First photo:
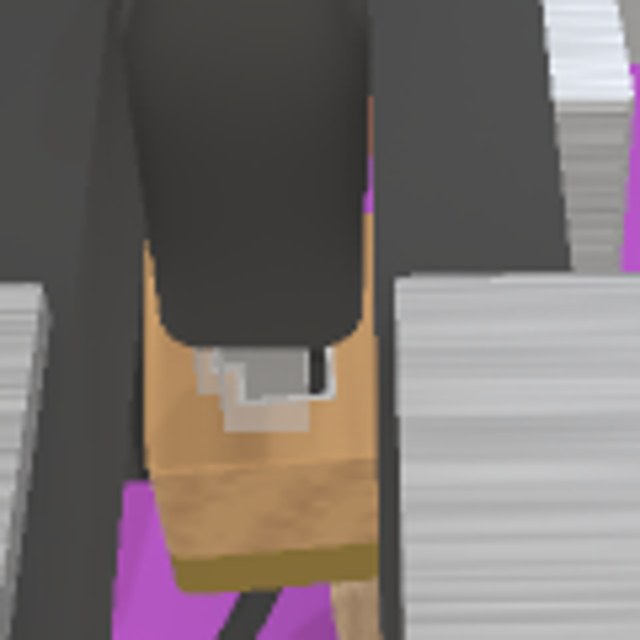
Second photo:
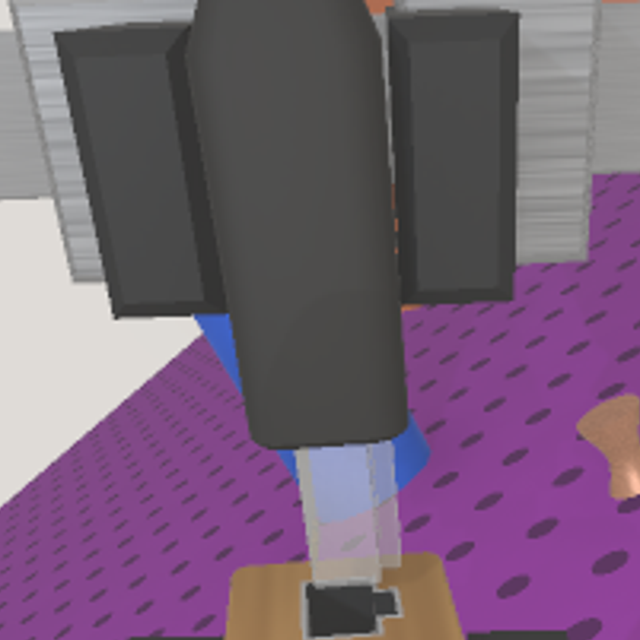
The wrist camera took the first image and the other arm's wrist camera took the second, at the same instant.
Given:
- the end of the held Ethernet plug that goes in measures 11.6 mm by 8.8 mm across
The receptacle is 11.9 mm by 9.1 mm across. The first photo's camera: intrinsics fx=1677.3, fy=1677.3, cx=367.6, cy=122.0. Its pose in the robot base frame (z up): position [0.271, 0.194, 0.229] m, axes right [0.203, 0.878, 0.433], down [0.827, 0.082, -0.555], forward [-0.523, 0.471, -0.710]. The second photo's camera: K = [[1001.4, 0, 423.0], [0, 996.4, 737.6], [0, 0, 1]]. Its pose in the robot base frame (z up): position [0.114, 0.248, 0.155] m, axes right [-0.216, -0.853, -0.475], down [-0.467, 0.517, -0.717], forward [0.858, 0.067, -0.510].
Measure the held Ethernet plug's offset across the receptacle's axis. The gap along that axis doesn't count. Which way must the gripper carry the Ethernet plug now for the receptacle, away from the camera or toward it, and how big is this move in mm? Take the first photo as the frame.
Away from the camera, 4.8 mm.
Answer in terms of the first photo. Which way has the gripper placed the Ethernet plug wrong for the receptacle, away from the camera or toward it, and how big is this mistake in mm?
Toward the camera, 4.8 mm.
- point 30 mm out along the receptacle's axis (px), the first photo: (262, 107)
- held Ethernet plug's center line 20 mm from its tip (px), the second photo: (325, 366)
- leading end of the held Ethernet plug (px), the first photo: (268, 368)
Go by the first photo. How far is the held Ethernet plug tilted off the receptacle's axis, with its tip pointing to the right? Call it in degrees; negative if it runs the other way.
-2
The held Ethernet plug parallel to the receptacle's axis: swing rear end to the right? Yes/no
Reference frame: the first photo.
no
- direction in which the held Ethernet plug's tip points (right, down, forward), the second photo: [0.06, 0.80, 0.59]
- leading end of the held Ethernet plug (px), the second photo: (348, 561)
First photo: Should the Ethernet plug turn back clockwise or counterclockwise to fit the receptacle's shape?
counterclockwise
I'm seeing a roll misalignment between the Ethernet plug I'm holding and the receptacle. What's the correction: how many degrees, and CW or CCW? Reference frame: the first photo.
4° CCW
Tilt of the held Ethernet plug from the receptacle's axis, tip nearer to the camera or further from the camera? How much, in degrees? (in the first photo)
1° nearer
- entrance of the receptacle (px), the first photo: (283, 334)
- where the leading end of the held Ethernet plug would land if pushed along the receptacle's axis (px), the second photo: (351, 584)
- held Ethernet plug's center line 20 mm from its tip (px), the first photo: (260, 222)
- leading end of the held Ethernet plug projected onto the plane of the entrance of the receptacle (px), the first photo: (270, 385)
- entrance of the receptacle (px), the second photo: (340, 607)
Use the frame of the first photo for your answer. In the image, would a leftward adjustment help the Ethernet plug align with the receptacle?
No
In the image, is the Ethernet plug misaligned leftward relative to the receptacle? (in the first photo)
Yes
